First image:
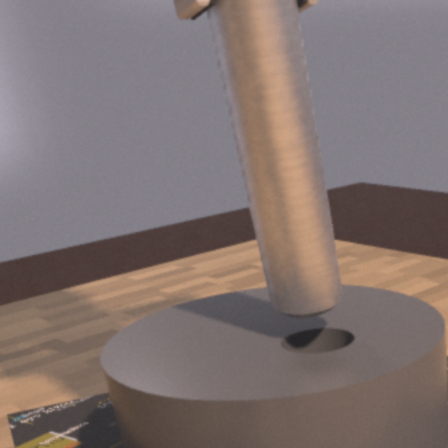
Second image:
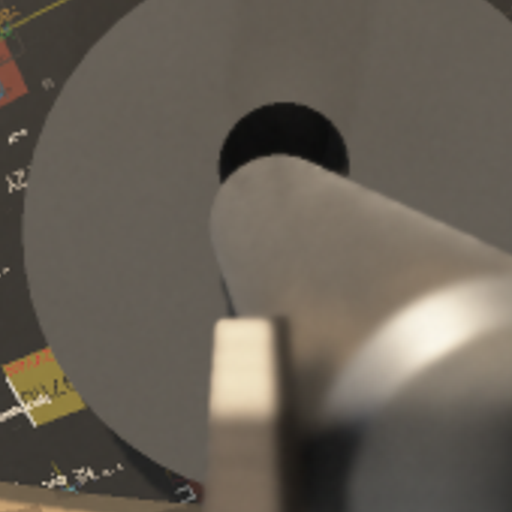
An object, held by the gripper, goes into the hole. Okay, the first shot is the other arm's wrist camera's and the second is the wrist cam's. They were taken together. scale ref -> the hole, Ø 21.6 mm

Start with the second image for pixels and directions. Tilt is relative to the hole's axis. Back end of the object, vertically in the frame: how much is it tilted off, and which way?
6°, up
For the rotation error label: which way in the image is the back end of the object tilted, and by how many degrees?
Right, 6°
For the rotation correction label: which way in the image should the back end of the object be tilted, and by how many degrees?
Left, 6°
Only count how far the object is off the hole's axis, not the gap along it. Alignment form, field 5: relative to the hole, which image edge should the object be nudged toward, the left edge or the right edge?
Right edge
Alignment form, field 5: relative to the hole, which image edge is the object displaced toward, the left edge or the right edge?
Left edge
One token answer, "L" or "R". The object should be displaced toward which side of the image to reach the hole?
R
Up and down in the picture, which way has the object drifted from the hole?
Down
